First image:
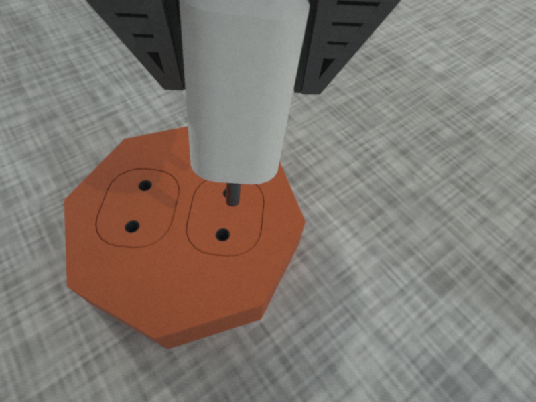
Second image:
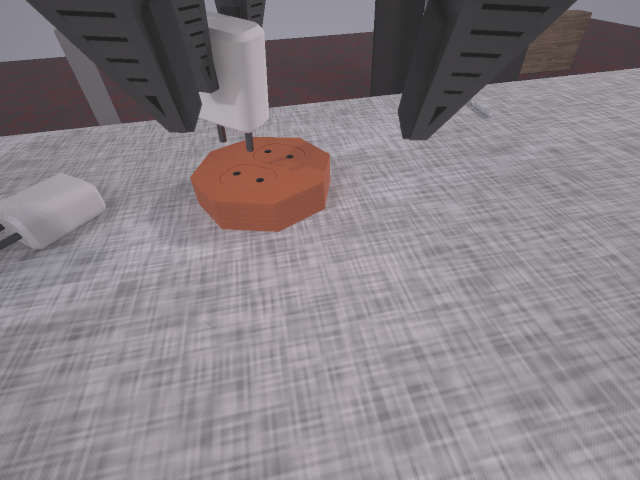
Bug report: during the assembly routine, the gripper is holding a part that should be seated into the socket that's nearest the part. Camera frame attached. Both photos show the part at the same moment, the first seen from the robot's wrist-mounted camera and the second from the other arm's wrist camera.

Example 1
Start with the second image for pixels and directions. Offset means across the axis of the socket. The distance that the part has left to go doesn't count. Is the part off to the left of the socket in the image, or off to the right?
It's off to the left.
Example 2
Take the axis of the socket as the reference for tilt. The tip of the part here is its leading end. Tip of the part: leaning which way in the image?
Left
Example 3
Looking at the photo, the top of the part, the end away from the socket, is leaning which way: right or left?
right
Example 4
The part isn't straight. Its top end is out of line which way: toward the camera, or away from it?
toward
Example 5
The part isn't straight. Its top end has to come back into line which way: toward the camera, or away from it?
away
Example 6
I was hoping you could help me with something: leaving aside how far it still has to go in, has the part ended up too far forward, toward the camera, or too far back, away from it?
forward
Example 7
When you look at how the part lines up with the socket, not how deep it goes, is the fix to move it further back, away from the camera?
Yes
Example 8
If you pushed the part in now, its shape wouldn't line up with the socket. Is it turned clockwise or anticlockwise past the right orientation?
It's turned anticlockwise past it.
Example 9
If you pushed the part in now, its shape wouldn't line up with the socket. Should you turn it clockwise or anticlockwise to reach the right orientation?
Turn it clockwise.
